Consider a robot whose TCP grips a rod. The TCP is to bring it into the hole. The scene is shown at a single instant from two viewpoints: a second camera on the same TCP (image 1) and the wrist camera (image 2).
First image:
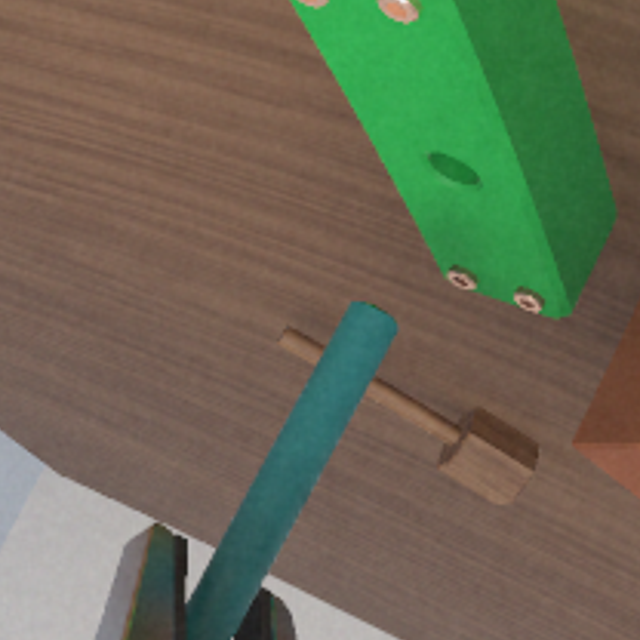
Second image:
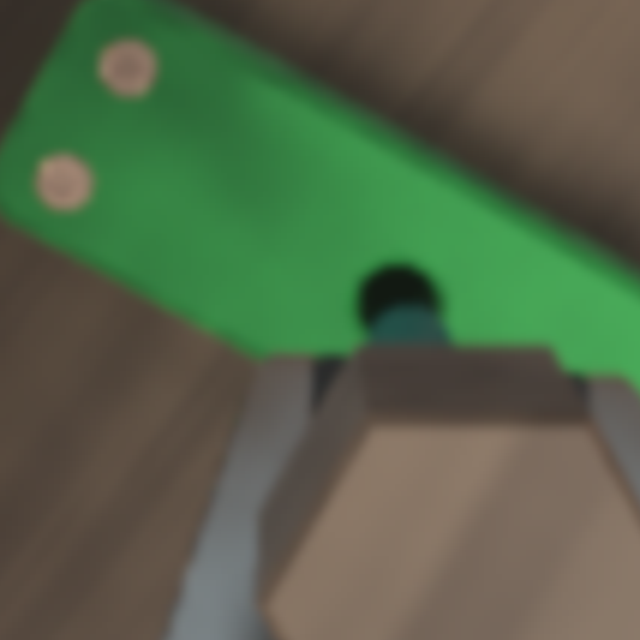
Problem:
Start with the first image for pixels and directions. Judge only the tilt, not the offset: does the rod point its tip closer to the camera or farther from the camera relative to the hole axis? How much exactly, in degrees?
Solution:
0°
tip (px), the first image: (375, 314)
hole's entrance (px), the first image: (451, 172)
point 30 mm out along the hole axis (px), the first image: (332, 396)
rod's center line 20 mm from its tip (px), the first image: (289, 472)
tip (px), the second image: (409, 350)
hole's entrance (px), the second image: (397, 304)
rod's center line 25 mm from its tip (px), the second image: (429, 425)
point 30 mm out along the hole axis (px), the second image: (415, 381)
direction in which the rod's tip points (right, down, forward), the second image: [0.02, -0.33, 0.94]
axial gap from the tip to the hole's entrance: 19.5 mm
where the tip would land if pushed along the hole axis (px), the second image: (398, 303)
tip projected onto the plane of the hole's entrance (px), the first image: (450, 172)
